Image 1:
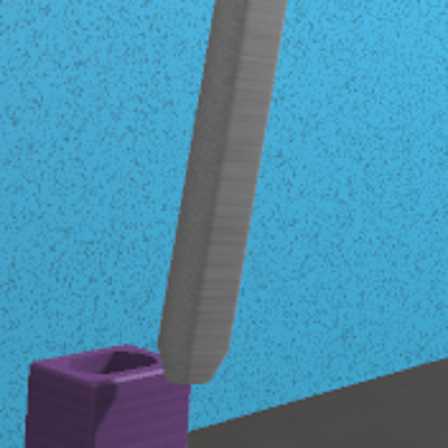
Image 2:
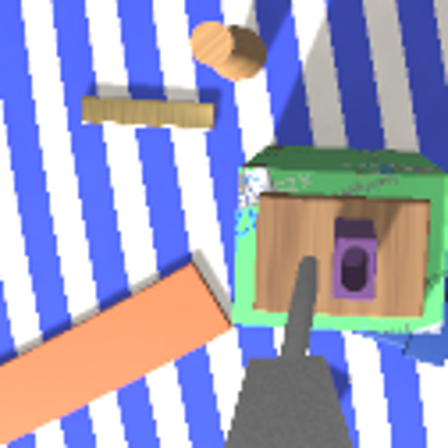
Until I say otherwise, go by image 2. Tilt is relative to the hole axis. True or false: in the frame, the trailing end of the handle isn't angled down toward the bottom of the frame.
False
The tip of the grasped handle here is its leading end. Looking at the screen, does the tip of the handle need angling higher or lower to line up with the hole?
Lower
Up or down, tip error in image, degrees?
Up 7°
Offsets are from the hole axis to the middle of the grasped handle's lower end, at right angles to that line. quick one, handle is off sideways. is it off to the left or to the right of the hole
to the left
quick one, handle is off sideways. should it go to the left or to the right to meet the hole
to the right
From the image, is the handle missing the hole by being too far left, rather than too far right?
Yes
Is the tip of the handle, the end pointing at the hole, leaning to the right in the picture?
Yes
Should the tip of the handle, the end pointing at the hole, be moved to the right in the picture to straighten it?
No
